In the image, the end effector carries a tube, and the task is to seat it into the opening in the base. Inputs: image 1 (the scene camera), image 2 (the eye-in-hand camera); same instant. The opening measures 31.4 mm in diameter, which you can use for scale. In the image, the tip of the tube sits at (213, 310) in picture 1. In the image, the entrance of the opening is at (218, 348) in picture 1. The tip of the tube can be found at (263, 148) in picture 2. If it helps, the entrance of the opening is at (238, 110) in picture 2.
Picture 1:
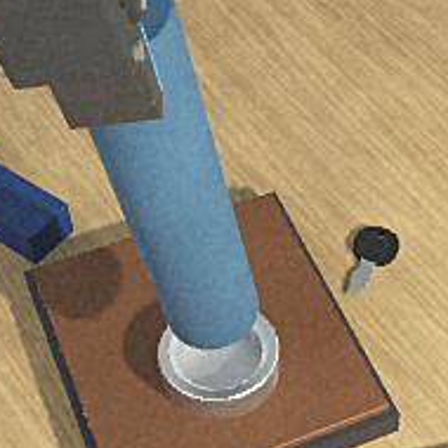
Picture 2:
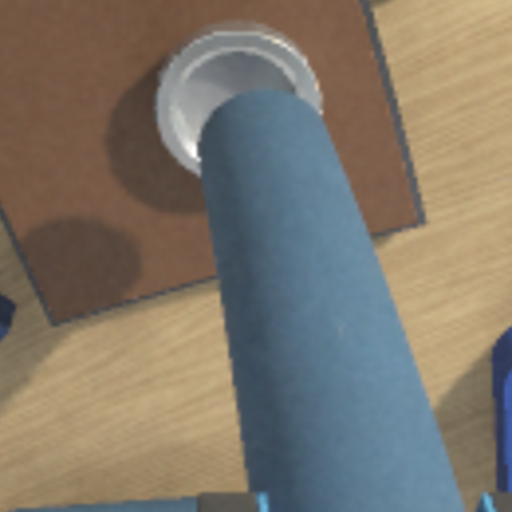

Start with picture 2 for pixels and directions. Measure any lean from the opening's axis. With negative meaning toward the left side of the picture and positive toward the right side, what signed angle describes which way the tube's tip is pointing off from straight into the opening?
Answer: -3°
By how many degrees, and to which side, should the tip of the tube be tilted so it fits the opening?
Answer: 3° to the right
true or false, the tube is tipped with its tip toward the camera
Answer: true
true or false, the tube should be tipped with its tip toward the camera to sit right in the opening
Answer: false
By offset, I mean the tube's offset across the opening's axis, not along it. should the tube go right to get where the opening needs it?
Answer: no
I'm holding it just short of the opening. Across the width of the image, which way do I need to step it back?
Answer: To the left.
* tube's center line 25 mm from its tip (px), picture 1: (198, 268)
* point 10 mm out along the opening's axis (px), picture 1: (216, 332)
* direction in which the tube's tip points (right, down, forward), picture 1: [0.11, 0.54, 0.83]
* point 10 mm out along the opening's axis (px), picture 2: (240, 122)
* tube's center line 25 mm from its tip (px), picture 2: (278, 200)
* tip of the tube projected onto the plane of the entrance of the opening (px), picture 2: (256, 111)
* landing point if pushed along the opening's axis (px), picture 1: (218, 359)
